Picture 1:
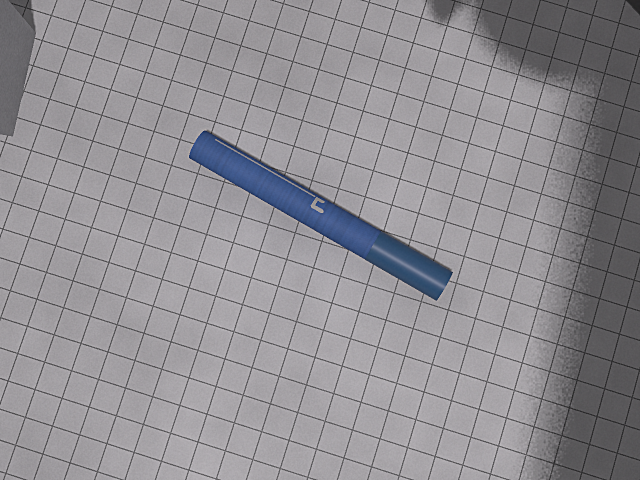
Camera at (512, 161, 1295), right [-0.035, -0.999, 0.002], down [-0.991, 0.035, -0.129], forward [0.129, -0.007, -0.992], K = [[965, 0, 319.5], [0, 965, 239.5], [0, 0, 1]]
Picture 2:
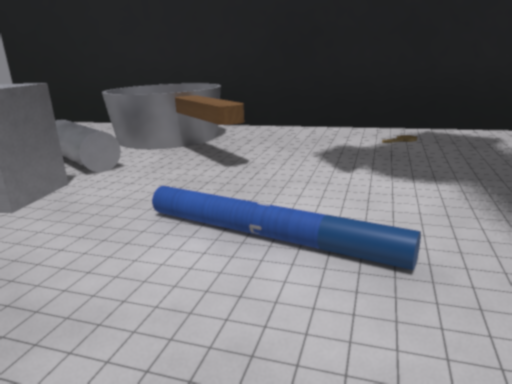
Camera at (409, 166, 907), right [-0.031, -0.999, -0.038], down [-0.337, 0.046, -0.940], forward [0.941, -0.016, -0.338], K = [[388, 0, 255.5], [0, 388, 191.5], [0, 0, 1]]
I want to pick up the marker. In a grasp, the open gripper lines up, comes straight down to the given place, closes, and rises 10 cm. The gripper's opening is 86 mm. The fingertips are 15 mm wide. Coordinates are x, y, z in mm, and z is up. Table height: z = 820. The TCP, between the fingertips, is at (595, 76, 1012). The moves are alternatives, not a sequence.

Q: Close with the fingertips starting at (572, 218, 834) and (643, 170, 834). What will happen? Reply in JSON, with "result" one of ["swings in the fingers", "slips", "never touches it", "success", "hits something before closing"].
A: {"result": "slips"}

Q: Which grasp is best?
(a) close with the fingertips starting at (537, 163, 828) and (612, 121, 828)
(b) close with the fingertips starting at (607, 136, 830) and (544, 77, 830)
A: (a)

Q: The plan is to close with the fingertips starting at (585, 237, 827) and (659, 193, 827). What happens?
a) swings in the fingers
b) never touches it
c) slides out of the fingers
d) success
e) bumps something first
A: d

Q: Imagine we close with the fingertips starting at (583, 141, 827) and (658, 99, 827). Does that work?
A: No.

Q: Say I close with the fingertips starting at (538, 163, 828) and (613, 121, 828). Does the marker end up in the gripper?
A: Yes.

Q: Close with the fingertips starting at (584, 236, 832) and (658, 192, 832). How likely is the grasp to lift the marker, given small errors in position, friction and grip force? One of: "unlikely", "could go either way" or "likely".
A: could go either way

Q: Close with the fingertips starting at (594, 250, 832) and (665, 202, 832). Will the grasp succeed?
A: No

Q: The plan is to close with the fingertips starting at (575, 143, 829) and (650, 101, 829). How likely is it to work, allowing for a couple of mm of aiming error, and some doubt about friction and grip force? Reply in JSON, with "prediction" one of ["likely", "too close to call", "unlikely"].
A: {"prediction": "unlikely"}

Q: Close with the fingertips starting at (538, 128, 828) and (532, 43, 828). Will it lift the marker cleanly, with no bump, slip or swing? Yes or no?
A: No
